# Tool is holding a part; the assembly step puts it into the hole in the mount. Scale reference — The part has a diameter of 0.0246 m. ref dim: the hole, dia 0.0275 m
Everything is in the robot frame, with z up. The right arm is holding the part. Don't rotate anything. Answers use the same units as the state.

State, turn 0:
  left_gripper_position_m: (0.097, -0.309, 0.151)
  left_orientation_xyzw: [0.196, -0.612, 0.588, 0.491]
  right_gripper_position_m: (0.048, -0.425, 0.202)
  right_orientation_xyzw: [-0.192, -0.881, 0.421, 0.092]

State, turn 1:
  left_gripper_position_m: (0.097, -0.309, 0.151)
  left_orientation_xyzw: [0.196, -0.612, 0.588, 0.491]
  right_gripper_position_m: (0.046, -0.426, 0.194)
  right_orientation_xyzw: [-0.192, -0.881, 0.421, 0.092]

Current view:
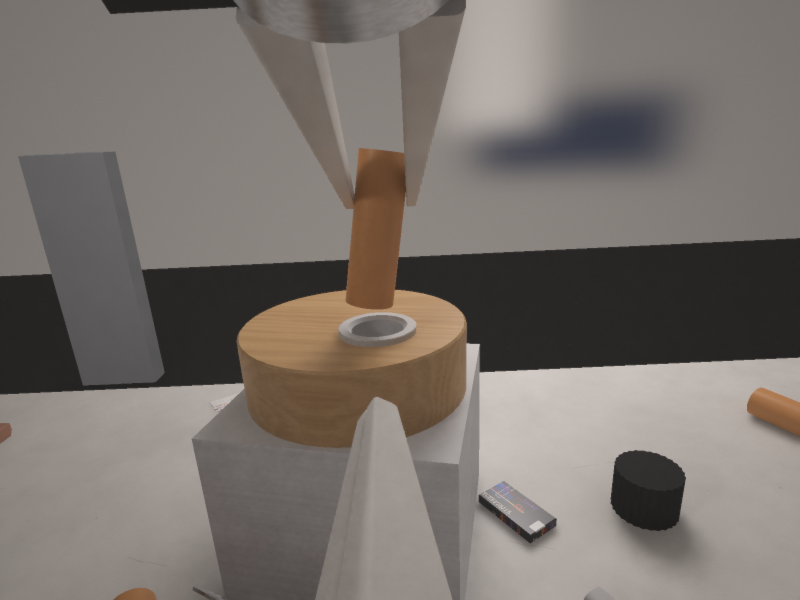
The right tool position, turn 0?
(0.048, -0.425, 0.202)
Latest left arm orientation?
[0.196, -0.612, 0.588, 0.491]
